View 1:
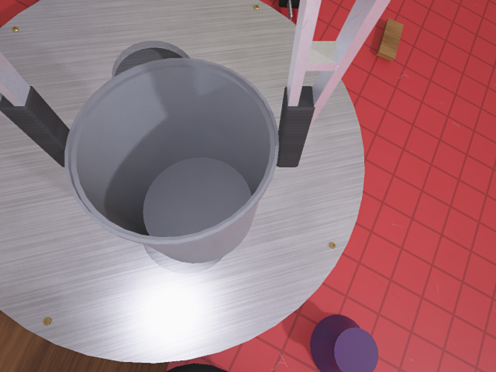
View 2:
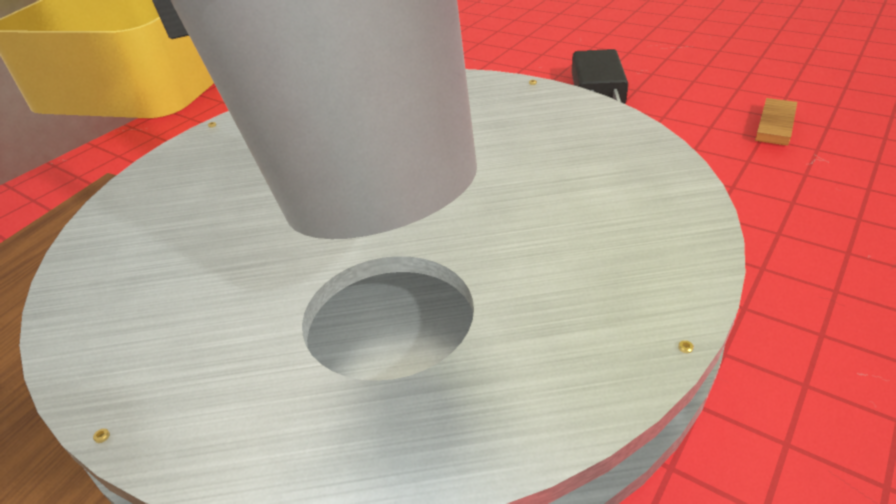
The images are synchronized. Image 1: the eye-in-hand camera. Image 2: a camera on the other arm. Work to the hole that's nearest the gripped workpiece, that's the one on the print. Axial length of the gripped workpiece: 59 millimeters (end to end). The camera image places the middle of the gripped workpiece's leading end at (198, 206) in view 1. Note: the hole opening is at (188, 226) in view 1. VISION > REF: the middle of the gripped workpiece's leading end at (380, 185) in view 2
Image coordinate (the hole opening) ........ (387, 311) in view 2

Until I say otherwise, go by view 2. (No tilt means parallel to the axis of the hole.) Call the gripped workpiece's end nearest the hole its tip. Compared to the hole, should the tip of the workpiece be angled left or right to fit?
Left.

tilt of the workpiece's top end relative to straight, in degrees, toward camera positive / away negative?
-9°

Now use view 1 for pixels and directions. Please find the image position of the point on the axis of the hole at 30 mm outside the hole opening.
(188, 215)

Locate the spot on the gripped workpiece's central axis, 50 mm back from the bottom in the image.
(178, 154)

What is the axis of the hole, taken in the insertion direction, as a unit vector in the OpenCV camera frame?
[-0.16, 0.29, 0.94]

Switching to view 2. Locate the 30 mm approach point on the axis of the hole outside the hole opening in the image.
(373, 236)

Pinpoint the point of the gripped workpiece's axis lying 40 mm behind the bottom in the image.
(333, 32)

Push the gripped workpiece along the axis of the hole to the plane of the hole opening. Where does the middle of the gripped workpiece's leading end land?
(402, 310)

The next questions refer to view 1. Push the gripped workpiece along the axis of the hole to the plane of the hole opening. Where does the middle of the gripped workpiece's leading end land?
(196, 225)

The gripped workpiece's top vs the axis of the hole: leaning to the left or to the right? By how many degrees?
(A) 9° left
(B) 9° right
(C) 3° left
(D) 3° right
A

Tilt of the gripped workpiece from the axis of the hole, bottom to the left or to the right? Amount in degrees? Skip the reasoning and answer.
Right, 9°
